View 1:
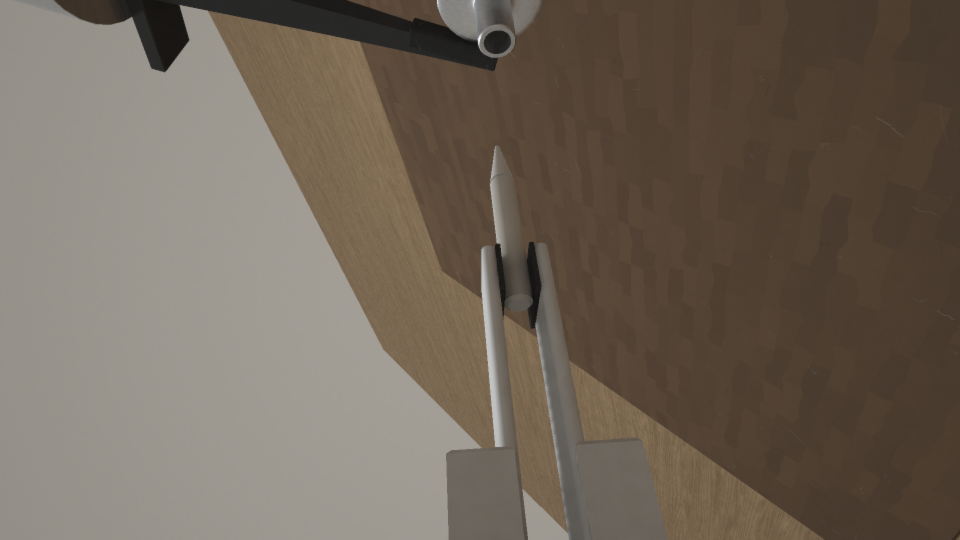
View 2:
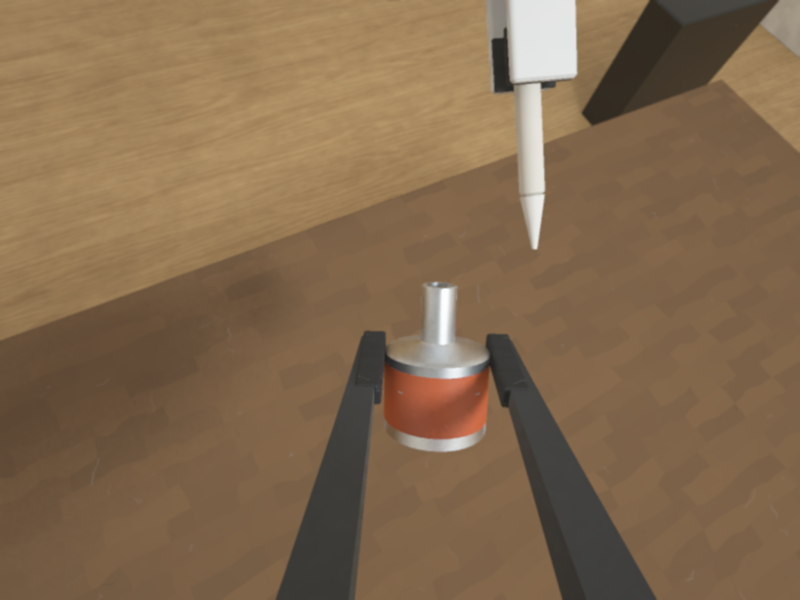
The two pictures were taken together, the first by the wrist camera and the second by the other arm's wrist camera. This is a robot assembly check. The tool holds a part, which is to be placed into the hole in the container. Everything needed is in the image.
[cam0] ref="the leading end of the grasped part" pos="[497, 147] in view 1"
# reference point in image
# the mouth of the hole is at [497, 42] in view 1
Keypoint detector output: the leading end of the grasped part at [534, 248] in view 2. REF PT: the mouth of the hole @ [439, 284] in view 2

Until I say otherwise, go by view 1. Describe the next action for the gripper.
Swing the part's tail end 8° away from the camera, pivoting on its tip. Move the part 4.1 mm right and 31.5 mm toward the camera. Then push it straight in.
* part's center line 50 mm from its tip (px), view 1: [513, 263]
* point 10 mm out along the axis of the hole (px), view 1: [500, 65]
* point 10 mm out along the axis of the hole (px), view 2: [440, 253]
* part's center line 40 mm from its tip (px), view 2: [528, 119]
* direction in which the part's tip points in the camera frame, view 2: [0.11, 0.97, 0.23]
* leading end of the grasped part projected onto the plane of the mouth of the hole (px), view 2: [531, 283]
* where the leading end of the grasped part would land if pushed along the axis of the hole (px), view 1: [494, 122]
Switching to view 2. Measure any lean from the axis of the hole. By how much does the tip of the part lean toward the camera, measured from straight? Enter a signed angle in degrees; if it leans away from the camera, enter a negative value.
-3°
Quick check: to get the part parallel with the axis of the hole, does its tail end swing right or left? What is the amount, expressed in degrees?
right, 7°
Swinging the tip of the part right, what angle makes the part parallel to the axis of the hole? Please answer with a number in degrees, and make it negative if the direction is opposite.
-7
